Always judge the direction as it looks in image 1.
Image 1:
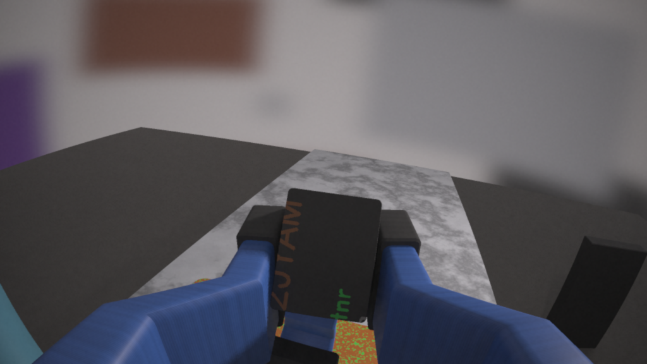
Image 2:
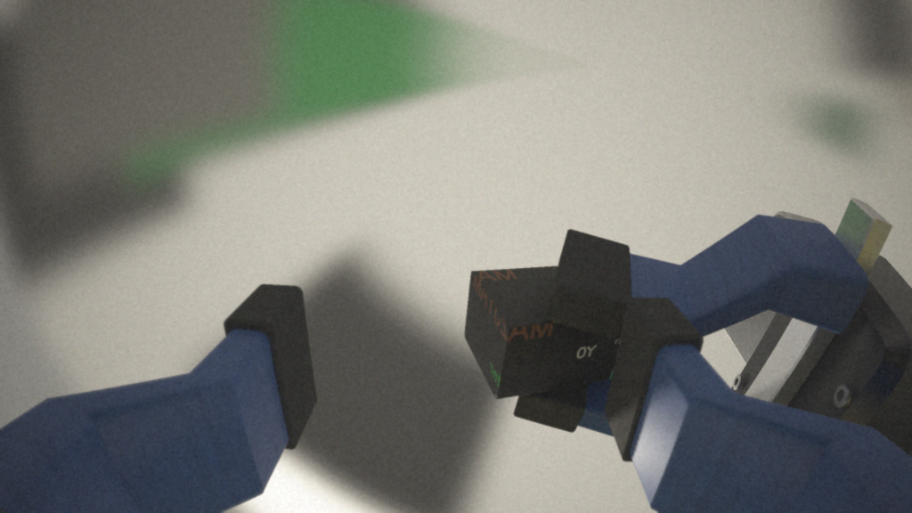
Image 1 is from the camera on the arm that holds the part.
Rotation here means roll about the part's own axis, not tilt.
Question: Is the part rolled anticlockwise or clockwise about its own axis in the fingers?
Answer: clockwise

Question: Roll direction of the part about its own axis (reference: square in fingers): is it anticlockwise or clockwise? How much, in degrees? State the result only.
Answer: 6 degrees clockwise
